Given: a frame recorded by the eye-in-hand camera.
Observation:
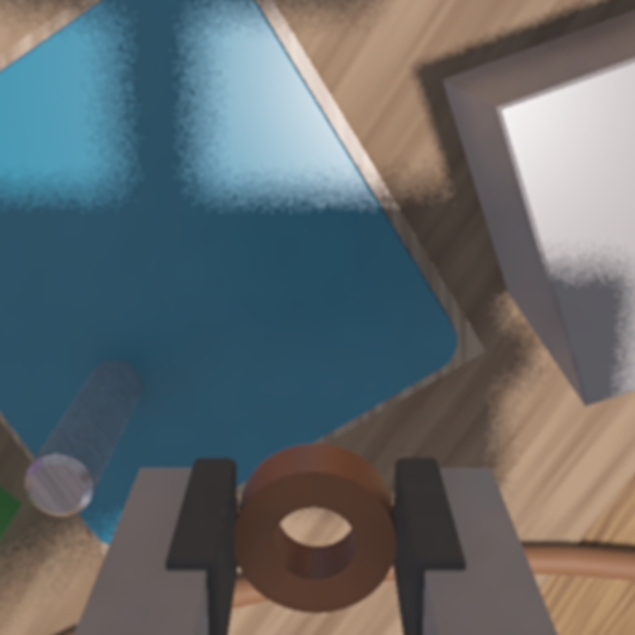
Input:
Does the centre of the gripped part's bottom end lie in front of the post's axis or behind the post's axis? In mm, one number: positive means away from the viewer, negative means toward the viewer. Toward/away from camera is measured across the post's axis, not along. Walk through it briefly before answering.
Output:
Leading end at [316, 512], post at [57, 488]
Gap along the axis ≈ 13.9 mm
Pushed straight on, it lands at [317, 473]
Its miss has a component of 84.8 px toward the viewer
Scale that way ≈ 5.71 px/mm
Offset = 84.8 / 5.71 = 14.9 mm
Final answer: -14.9
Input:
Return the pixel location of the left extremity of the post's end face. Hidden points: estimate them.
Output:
[30, 481]
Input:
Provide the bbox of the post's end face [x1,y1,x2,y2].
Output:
[30, 463, 84, 512]
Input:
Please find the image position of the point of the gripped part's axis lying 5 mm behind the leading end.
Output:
[315, 529]
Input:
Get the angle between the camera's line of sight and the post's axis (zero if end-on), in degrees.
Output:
28 degrees
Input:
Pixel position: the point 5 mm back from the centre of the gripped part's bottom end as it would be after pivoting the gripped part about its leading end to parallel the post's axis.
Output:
[316, 527]
